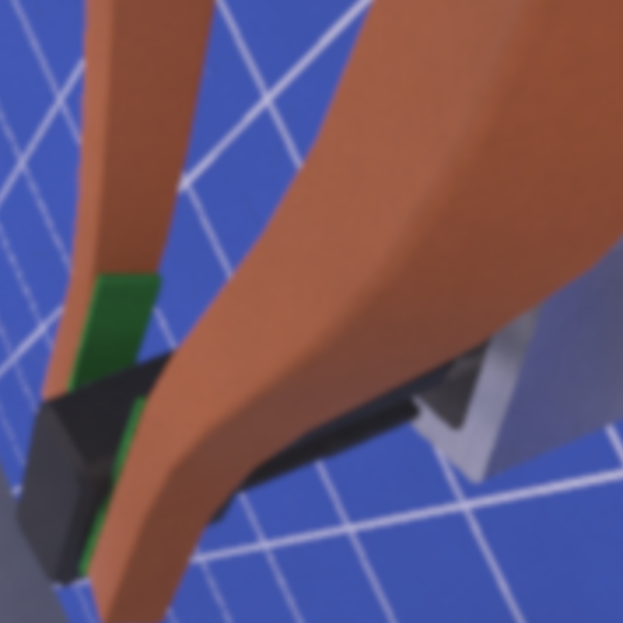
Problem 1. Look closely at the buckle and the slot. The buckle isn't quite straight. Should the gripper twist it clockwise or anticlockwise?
anticlockwise
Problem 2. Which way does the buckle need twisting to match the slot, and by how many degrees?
Counterclockwise, 15°
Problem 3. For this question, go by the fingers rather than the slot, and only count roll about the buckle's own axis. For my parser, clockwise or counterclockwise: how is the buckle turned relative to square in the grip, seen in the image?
clockwise
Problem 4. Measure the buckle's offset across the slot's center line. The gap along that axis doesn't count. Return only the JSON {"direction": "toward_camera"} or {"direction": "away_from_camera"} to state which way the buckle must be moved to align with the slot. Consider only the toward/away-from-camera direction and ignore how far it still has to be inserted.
{"direction": "away_from_camera"}
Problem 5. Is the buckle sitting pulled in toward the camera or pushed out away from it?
Pulled in toward the camera, 4.8 mm.
